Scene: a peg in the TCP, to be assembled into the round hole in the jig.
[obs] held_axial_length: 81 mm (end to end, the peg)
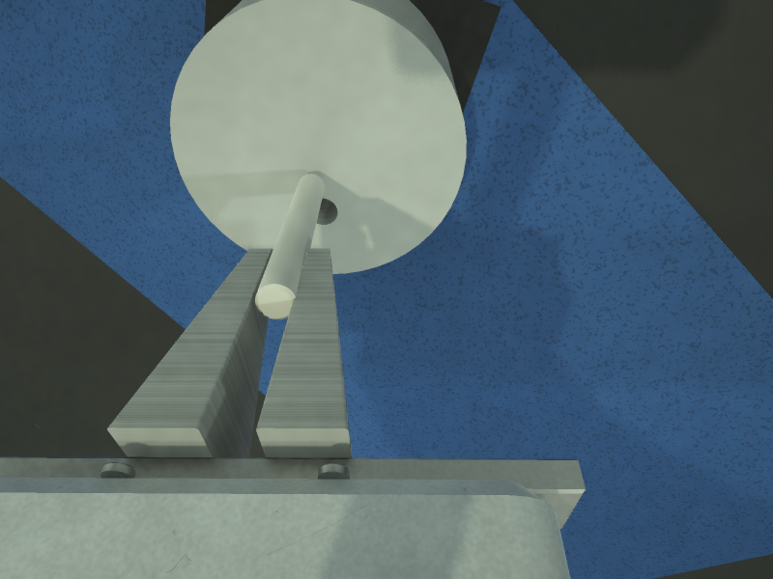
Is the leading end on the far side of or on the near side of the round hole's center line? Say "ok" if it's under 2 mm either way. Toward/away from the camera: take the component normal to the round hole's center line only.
near side
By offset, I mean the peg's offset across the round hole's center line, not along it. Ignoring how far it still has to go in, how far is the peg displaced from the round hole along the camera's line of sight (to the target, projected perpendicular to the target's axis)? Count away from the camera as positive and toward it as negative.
-13 mm
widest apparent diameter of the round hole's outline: 31 px
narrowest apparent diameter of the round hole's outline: 26 px
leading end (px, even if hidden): (311, 185)
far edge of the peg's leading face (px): (309, 195)
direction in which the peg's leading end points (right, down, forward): [-0.02, -0.49, 0.87]
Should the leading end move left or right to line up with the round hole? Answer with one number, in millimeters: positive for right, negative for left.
6
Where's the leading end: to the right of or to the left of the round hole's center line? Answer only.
left
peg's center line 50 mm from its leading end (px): (293, 244)
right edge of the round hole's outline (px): (337, 215)
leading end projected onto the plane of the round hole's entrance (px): (313, 177)
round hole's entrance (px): (322, 211)
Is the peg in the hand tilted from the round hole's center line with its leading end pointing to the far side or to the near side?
far side
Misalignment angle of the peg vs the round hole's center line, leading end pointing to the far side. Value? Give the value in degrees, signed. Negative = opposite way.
10
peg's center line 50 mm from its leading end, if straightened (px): (289, 271)
